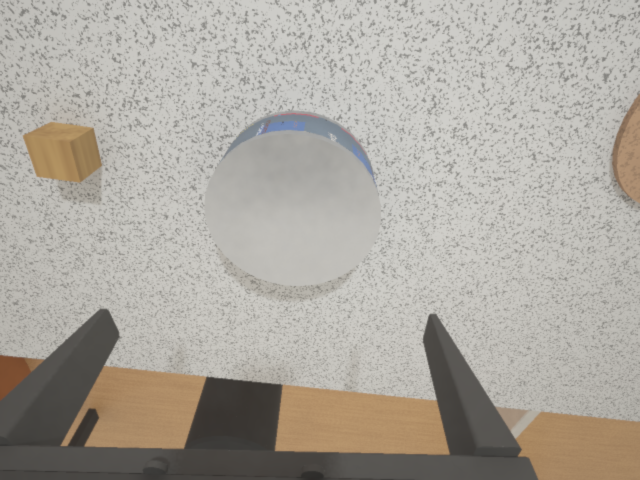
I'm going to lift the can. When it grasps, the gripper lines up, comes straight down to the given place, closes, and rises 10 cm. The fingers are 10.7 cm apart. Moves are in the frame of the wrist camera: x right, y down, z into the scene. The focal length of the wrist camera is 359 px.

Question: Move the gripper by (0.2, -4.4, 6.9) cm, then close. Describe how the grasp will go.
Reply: It's held firmly, and lifts cleanly.

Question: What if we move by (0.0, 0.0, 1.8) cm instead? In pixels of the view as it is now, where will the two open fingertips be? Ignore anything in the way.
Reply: (140, 311) and (412, 315)

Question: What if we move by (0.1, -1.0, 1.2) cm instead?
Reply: (135, 288) and (419, 292)

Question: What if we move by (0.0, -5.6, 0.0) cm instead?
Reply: (114, 159) and (425, 162)

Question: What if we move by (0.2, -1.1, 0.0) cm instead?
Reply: (118, 288) and (430, 293)

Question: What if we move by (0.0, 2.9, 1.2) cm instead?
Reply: (132, 390) and (416, 396)

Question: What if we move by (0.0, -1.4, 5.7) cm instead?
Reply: (179, 268) and (391, 271)

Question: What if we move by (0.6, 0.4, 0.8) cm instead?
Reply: (143, 328) and (436, 333)

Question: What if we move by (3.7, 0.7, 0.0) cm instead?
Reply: (221, 340) and (534, 346)
